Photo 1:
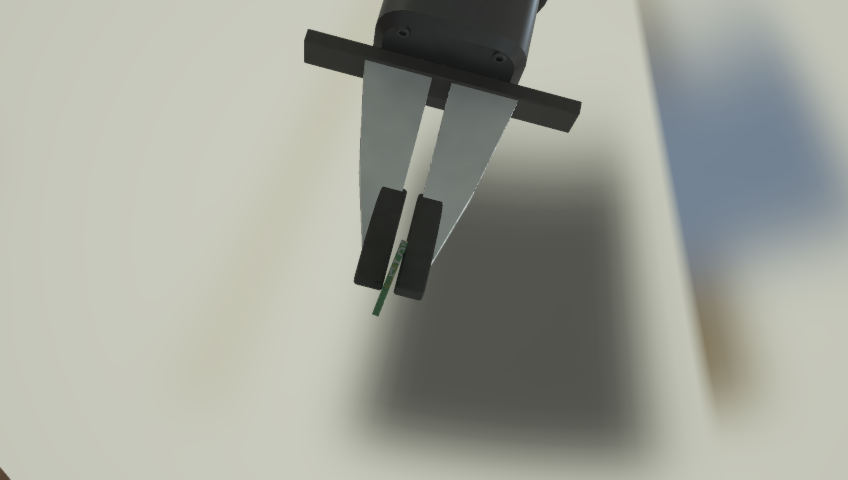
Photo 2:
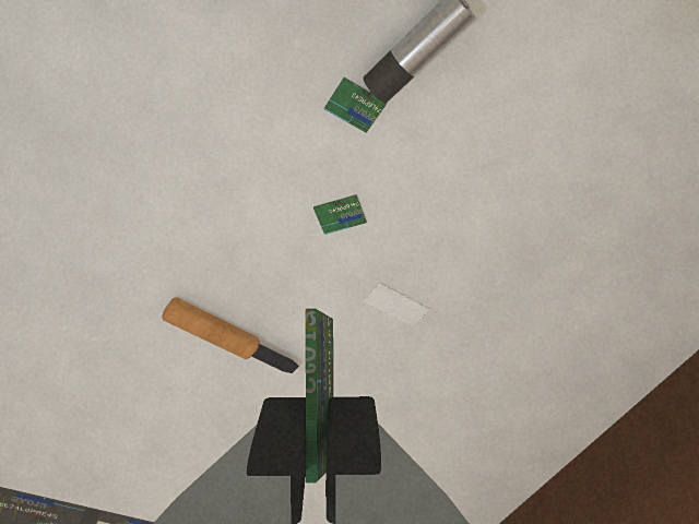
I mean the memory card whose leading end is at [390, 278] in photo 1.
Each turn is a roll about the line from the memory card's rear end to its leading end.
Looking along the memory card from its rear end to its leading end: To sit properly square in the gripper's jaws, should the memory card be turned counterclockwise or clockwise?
clockwise

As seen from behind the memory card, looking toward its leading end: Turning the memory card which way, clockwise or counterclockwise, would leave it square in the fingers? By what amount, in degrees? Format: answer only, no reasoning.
clockwise, 7°

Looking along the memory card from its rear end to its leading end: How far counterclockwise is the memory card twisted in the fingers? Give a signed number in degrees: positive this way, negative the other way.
+7
